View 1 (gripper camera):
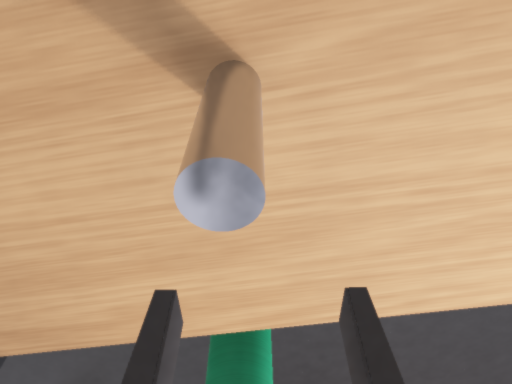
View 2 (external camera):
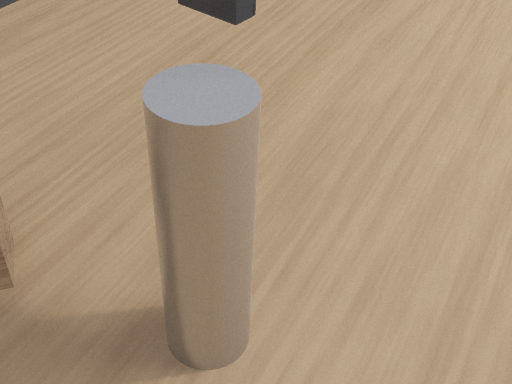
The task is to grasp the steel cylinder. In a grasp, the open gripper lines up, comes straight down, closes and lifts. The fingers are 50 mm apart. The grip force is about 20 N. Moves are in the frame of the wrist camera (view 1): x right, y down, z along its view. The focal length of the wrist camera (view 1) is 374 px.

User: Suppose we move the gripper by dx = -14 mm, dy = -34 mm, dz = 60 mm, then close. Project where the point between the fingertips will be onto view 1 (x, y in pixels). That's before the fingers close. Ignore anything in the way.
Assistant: (230, 194)

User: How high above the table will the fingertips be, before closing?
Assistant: 75 mm

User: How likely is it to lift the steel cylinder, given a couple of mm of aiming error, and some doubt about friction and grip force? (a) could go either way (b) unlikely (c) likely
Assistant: b

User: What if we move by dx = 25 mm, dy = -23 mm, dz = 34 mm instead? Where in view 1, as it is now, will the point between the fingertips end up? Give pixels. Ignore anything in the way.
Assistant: (320, 222)

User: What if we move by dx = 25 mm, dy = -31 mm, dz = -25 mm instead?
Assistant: (364, 208)

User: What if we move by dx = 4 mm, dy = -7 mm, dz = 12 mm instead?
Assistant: (270, 273)

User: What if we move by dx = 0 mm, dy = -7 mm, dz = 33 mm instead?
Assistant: (259, 263)

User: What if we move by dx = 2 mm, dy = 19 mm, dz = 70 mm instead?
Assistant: (262, 301)

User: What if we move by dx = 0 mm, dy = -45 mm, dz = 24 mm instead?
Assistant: (259, 165)

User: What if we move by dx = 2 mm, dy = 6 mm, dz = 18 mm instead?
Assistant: (266, 305)
